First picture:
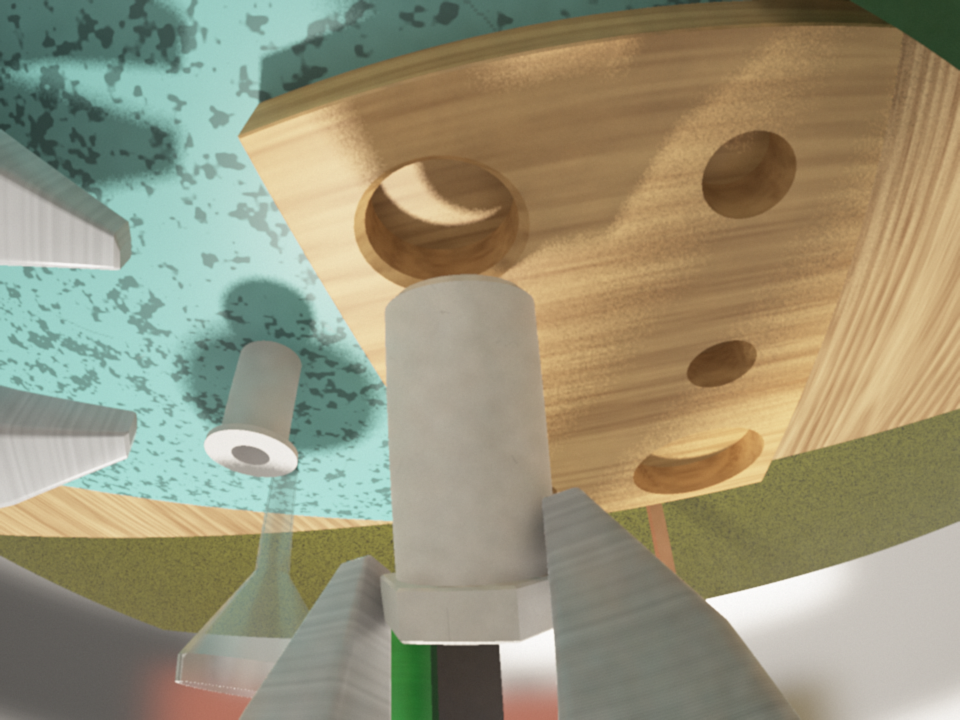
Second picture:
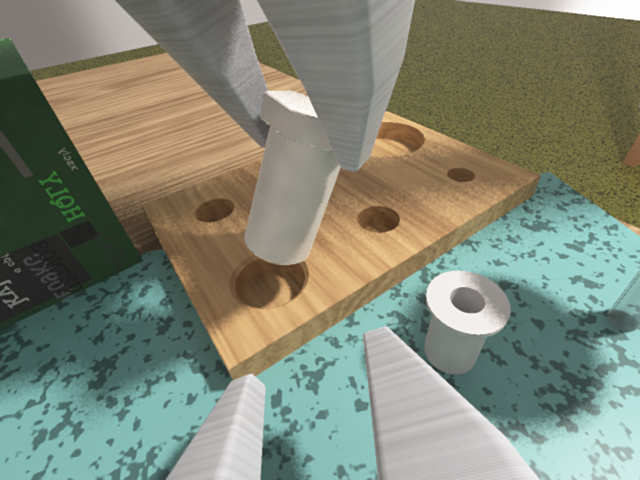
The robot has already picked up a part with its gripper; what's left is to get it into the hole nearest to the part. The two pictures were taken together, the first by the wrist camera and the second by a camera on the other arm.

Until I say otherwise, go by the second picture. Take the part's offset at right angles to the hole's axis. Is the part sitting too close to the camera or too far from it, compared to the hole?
Too far

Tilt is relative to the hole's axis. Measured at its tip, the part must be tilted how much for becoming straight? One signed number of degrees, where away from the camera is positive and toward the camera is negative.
+5°

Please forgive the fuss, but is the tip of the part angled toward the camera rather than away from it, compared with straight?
Yes

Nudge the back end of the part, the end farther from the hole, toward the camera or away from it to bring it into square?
Toward the camera

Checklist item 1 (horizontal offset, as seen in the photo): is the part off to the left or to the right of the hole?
Right

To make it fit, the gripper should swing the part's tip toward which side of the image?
Right

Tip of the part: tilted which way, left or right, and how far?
24° to the left

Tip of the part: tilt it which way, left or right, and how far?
24° to the right
